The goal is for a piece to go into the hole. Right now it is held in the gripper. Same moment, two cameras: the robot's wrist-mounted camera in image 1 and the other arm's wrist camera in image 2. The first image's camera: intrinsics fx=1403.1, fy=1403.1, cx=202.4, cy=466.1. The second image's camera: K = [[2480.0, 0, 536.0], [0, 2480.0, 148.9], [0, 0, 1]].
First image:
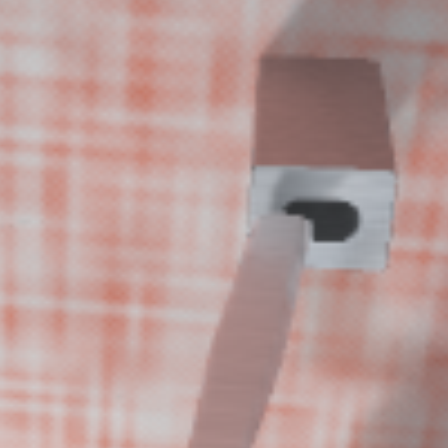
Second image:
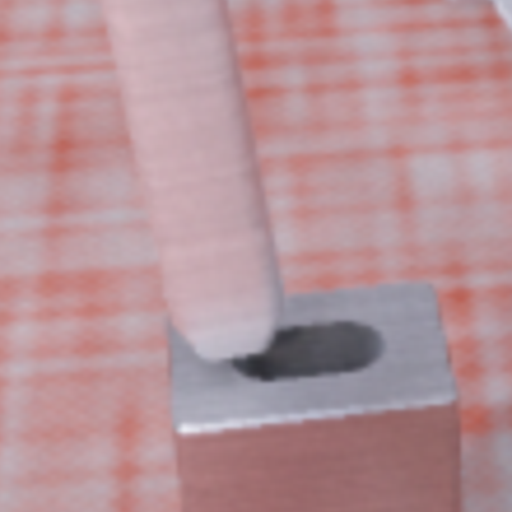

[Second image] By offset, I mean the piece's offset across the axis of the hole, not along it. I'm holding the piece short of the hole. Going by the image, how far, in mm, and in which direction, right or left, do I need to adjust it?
6.5 mm, right
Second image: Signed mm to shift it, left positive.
-6.5 mm
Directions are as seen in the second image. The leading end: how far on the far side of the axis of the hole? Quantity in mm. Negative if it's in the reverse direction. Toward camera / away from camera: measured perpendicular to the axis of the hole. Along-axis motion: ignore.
-0.1
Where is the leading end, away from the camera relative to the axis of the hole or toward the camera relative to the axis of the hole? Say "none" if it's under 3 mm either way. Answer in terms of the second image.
none
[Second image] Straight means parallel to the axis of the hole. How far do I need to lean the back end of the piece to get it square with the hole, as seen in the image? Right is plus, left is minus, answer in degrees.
5°
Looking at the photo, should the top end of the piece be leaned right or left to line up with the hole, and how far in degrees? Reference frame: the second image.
Right, 5°
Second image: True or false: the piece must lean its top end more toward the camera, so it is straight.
True
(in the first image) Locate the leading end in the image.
(284, 220)
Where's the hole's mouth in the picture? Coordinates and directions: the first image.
(320, 220)
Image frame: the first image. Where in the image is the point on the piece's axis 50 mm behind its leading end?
(254, 327)
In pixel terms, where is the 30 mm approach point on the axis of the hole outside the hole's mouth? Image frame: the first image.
(323, 299)
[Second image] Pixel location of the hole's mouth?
(308, 350)
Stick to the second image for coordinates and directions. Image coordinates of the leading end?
(237, 349)
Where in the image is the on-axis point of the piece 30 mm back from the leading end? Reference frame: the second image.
(175, 54)
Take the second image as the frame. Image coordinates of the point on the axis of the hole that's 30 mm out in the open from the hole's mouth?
(284, 71)
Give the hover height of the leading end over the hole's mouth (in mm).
1.0 mm
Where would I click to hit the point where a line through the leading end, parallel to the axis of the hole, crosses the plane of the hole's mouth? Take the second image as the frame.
(238, 358)
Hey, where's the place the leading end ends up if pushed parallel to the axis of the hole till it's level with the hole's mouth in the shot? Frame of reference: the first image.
(284, 218)
